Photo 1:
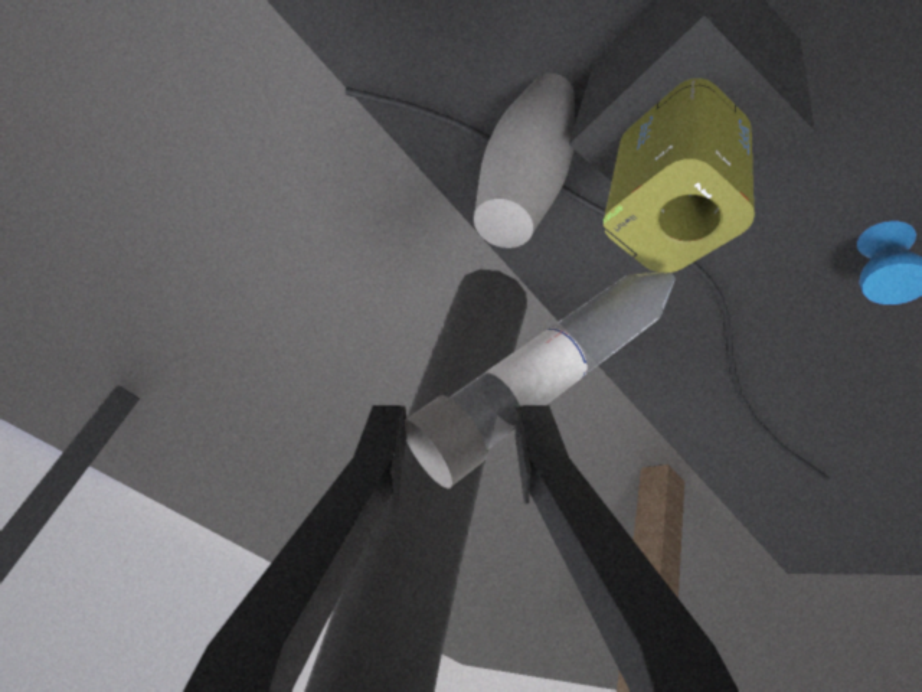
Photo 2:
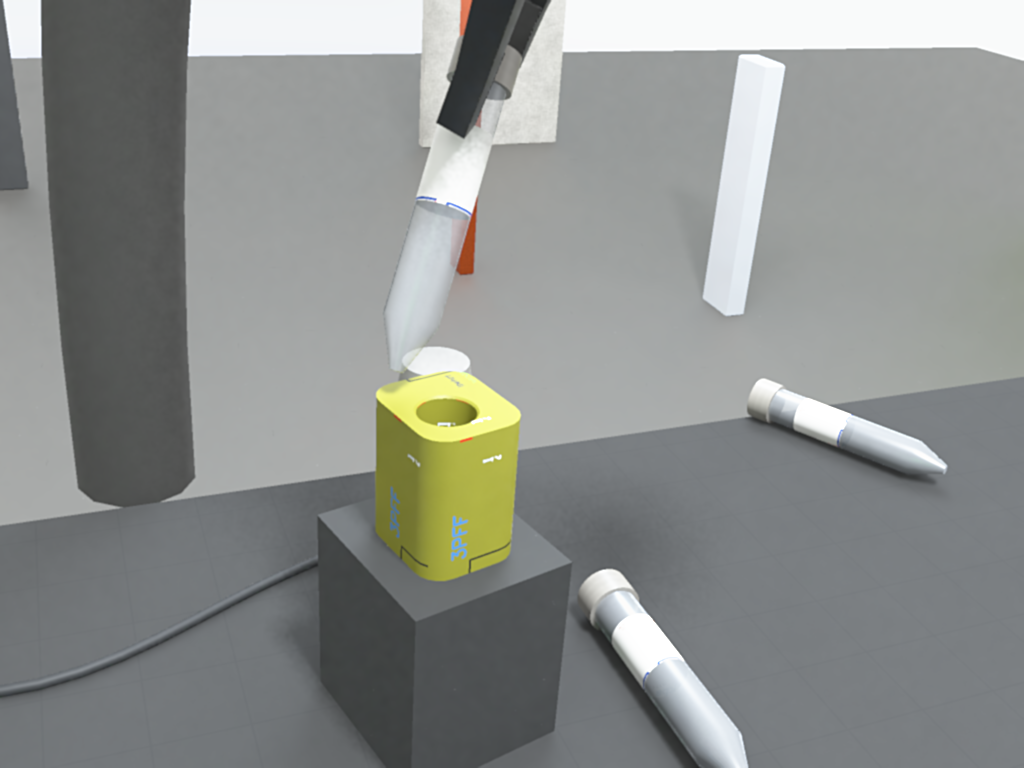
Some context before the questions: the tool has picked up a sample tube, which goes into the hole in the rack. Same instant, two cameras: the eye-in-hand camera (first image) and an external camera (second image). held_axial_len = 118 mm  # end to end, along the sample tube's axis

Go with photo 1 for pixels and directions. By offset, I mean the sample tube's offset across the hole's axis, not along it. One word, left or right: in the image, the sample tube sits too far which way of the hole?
left

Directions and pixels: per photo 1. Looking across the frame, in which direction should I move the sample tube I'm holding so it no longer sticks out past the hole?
To the right.

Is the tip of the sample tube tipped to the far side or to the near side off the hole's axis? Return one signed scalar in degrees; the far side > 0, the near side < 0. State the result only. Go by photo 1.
10

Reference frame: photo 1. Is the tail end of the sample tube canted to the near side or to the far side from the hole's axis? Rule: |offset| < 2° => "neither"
near side

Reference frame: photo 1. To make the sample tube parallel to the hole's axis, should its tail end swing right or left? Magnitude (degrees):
32° right

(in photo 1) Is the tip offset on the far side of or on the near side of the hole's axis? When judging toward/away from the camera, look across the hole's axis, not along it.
far side

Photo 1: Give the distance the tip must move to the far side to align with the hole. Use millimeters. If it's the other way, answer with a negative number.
-19.2
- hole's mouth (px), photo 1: (688, 220)
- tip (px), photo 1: (669, 277)
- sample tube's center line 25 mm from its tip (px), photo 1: (627, 307)
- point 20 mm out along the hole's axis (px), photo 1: (686, 256)
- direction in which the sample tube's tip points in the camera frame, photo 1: [0.76, -0.49, 0.42]
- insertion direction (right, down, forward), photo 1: [0.28, -0.76, 0.59]
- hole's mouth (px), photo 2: (446, 410)
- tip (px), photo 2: (396, 370)
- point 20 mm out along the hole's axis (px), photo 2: (448, 358)
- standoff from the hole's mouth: 10.2 mm
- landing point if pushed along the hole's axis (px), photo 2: (395, 397)
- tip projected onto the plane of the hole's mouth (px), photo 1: (670, 259)
